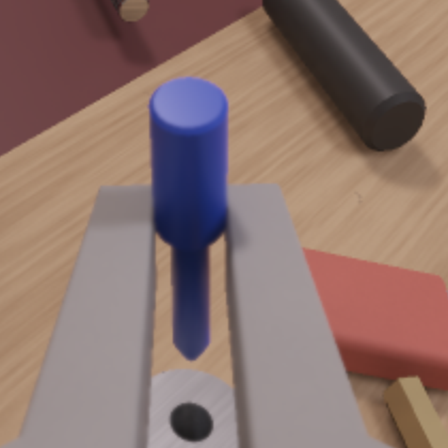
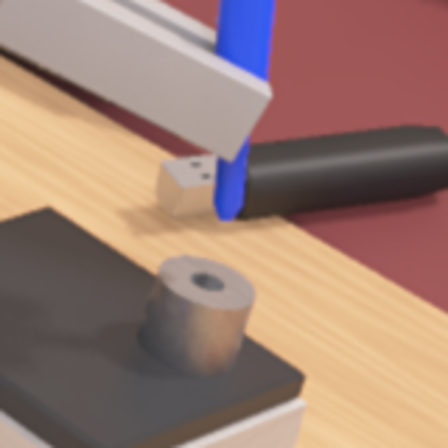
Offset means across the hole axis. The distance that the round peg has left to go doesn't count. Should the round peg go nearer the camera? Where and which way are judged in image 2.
Yes
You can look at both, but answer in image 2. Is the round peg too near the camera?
No
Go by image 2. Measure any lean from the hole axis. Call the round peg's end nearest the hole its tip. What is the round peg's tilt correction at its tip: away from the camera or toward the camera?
The tip needs 6° away from the camera.
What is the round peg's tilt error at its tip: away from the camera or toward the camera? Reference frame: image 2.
The tip is off by 6° toward the camera.
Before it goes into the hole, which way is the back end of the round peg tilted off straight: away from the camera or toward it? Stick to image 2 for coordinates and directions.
The back end is tilted 6° away from the camera.
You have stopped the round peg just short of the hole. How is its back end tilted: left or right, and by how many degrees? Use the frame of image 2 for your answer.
Left, 11°
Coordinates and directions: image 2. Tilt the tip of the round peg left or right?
Left
